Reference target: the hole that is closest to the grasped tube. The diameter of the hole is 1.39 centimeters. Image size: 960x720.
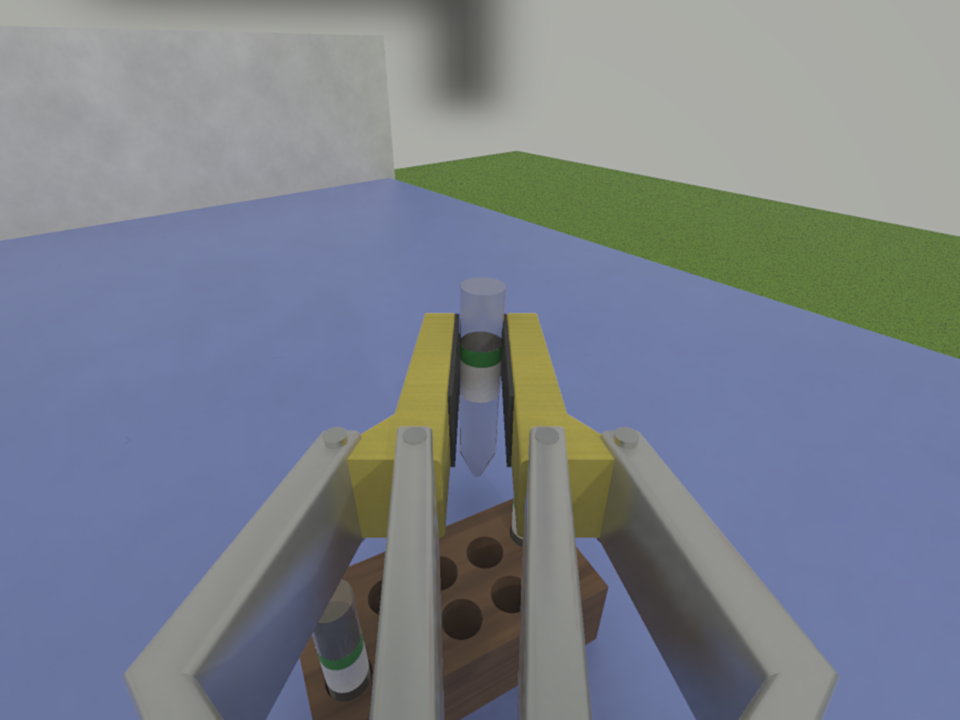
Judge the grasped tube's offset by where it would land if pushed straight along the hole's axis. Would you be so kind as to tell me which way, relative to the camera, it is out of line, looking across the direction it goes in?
Away from the camera

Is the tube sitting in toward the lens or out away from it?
out

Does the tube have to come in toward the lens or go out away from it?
in

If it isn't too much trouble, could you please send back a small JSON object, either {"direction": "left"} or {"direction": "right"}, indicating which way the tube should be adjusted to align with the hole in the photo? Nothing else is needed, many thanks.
{"direction": "right"}

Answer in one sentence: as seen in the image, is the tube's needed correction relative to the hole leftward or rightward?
Its needed correction is rightward.

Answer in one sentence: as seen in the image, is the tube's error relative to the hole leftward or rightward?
Its error is leftward.
